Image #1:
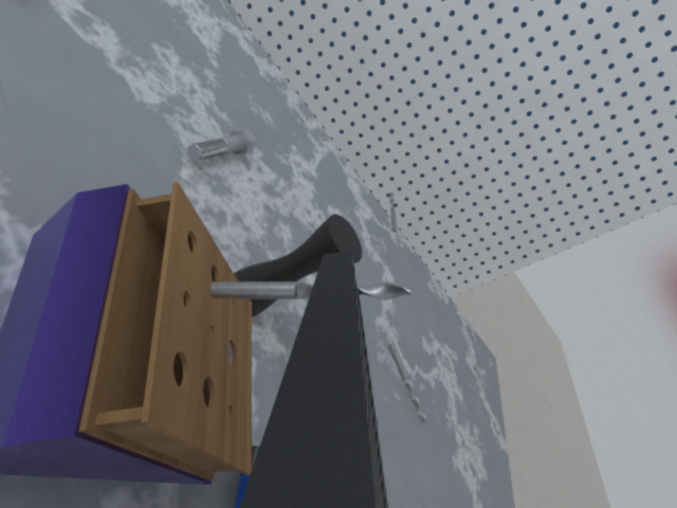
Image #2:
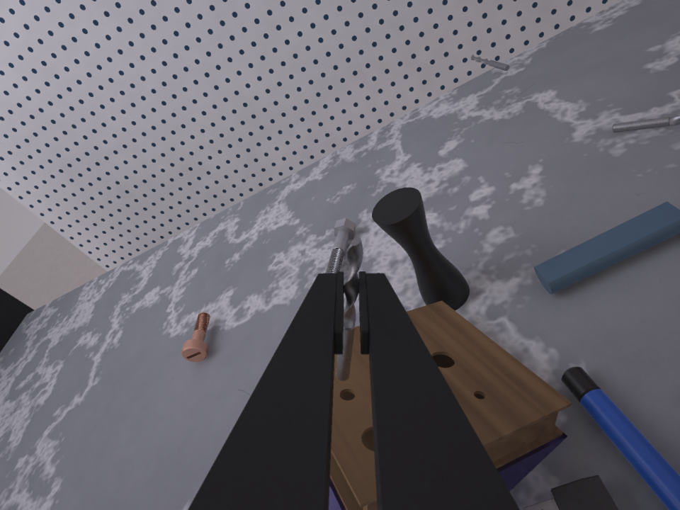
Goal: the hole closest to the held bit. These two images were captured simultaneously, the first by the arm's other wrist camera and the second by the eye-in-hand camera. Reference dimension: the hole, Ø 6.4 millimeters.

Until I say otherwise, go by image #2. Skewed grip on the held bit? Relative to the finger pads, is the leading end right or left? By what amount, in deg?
5 deg left
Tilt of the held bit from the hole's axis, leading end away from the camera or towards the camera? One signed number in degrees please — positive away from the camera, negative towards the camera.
9
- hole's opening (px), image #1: (187, 300)
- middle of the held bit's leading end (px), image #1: (212, 290)
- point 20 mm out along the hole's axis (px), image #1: (246, 291)
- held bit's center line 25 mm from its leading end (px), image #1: (286, 290)
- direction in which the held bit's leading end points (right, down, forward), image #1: [-0.99, 0.01, 0.15]
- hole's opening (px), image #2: (347, 394)
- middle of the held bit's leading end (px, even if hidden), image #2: (342, 376)
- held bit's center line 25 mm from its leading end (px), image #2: (346, 331)
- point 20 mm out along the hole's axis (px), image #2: (346, 355)
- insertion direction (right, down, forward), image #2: [0.02, 0.89, 0.45]
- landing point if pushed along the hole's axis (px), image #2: (342, 392)
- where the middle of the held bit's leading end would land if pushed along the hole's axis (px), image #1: (186, 294)
